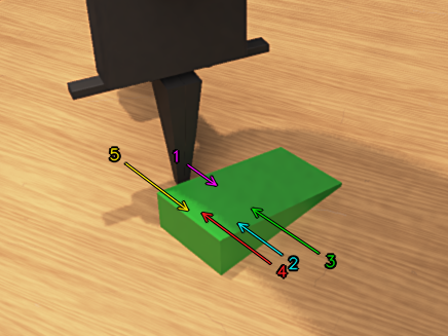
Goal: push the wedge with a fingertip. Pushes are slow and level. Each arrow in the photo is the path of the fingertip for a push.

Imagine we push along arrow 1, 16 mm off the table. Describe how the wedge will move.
It slides along with almost no turn.
